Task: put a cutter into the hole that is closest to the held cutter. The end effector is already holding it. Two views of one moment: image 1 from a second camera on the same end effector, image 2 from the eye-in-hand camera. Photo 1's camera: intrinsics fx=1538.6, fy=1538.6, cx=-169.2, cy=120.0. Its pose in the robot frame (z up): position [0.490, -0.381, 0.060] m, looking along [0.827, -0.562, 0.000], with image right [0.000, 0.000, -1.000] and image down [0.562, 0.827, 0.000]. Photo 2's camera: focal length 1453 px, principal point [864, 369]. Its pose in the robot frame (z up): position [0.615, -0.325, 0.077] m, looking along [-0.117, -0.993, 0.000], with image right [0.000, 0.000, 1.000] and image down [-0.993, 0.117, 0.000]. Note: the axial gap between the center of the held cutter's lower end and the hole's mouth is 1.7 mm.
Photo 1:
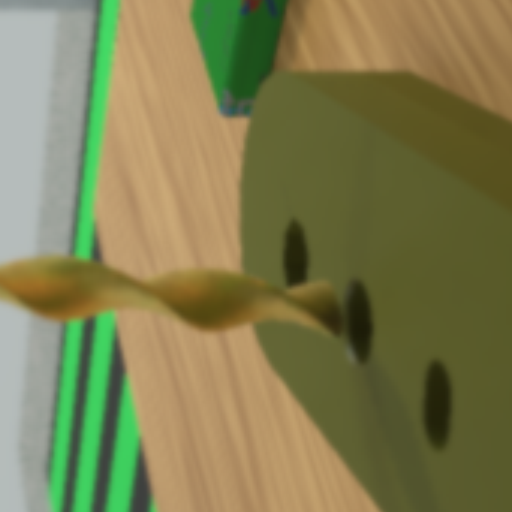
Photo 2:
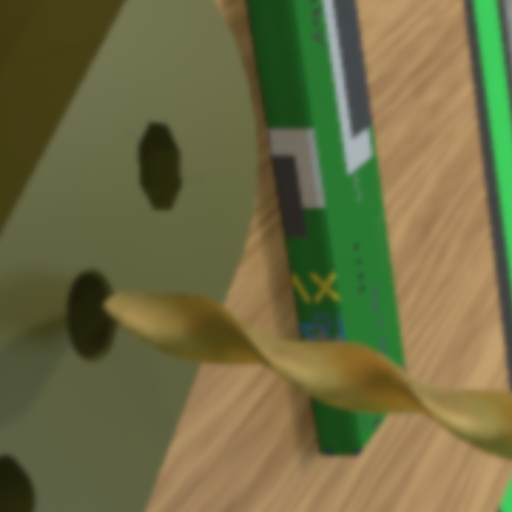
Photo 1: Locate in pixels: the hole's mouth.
[356, 323]
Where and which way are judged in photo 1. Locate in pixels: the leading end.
[331, 309]
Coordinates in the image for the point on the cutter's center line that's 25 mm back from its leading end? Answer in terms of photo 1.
[58, 288]
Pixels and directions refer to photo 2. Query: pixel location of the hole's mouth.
[92, 315]
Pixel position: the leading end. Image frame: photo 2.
[123, 305]
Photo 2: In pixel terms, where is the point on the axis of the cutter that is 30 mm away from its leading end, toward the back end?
[477, 415]
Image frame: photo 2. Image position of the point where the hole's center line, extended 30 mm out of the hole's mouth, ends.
[472, 315]
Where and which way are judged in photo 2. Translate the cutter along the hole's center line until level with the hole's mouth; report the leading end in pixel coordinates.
[102, 305]
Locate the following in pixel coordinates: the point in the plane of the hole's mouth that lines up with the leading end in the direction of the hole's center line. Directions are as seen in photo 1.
[350, 309]
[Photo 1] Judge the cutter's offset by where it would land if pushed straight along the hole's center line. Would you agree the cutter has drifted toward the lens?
No
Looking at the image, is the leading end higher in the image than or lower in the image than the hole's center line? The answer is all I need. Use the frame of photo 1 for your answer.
Higher
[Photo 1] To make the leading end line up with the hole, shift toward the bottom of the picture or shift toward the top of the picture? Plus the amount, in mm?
Down, 1 mm
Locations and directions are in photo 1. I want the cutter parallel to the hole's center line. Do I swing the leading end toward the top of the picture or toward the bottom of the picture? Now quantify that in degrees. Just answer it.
Up, 4 deg
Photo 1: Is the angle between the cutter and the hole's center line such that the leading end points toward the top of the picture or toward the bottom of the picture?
Down
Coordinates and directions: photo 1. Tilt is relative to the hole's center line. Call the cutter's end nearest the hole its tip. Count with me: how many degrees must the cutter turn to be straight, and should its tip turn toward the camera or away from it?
17 degrees, toward the camera.
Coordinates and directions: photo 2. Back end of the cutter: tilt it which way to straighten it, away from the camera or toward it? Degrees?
Away from the camera, 3°
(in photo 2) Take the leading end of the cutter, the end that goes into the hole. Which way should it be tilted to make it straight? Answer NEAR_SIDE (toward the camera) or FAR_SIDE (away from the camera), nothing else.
NEAR_SIDE
